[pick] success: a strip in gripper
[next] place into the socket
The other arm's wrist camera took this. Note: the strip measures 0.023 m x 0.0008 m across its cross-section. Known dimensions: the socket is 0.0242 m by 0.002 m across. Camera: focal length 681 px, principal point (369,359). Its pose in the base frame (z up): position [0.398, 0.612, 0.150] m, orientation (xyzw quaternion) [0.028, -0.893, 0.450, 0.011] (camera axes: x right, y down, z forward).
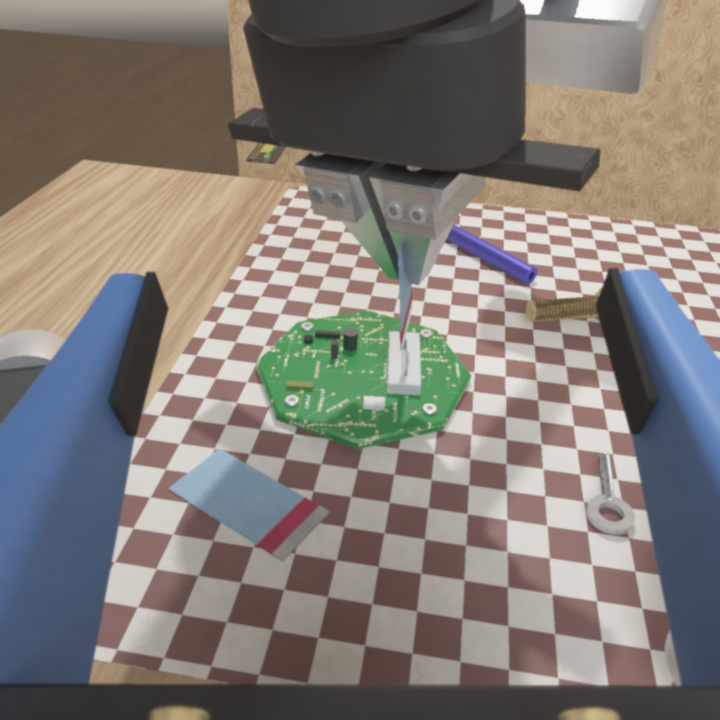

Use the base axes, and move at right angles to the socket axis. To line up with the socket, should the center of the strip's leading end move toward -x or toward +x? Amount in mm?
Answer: -x, 0.3 mm
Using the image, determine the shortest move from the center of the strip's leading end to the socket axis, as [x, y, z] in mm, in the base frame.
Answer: [-0.3, -0.3, 0.0]
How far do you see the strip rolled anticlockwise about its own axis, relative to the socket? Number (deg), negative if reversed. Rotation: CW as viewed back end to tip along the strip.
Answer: -10
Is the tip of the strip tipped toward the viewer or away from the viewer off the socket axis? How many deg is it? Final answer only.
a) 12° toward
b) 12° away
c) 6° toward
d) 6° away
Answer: b
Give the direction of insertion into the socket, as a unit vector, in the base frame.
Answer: [0.00, 0.00, -1.00]
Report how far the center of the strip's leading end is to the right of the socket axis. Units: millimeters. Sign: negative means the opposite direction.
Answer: -0.2
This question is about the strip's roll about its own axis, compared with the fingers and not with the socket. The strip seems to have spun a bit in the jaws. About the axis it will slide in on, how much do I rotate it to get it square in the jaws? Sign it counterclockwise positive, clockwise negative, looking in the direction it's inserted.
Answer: -20°
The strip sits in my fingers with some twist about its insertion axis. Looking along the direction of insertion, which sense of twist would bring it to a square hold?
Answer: Clockwise
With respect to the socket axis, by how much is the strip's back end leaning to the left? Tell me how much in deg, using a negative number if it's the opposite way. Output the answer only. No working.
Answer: 4
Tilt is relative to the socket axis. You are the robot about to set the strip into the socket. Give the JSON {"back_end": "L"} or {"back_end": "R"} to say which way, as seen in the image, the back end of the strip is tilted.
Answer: {"back_end": "L"}
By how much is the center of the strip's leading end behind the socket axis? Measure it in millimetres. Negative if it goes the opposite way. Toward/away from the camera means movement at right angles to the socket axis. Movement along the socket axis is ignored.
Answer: -0.3
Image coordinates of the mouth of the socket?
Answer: (404,356)
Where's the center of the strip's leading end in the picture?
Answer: (406,328)
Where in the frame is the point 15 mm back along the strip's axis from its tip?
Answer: (406,299)
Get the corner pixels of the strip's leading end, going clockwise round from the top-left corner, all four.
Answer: (410,308), (412,308), (402,350), (400,349)
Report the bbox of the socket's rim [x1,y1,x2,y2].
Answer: [401, 338, 407, 375]
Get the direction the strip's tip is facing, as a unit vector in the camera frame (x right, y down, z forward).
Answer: [0.05, 0.67, 0.74]
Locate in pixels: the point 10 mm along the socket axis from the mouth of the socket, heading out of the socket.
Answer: (406,335)
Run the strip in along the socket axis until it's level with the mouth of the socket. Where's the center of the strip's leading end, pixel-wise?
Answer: (403,356)
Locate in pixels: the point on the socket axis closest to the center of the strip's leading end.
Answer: (407,328)
